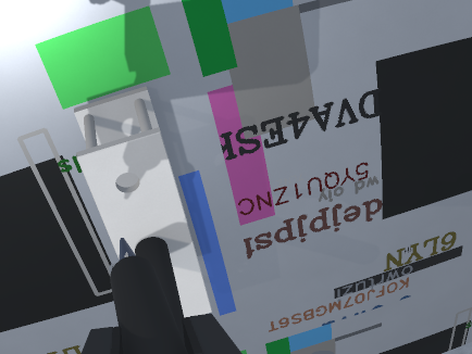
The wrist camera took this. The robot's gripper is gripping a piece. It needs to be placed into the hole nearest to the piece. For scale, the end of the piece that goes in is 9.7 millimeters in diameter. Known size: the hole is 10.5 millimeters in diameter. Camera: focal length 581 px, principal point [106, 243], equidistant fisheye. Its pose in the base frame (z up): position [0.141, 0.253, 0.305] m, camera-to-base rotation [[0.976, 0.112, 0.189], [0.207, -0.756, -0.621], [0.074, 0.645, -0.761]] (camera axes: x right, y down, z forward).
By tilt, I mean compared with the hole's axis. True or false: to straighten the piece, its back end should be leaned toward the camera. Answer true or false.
false
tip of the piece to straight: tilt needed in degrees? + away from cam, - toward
-22°
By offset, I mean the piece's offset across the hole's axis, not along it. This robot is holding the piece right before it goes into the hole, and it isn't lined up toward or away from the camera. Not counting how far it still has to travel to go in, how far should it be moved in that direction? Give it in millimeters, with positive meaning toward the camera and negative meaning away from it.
+10 mm
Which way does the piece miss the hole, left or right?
left
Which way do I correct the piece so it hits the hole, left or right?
right
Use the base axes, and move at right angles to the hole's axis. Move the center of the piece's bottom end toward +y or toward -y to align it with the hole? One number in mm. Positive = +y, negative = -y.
11
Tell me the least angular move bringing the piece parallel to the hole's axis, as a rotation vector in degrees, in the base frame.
[21, 5, 0]
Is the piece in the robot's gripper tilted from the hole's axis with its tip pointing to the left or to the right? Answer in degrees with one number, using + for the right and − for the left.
-3
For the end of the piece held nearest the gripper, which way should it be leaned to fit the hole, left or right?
left
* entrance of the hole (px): [127, 182]
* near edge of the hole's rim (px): [126, 172]
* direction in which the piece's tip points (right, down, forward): [-0.06, -0.31, 0.95]
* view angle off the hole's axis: 35°
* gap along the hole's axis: 25 mm
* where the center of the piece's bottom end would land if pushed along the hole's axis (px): [116, 203]
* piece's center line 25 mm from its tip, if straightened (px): [128, 282]
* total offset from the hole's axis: 12 mm
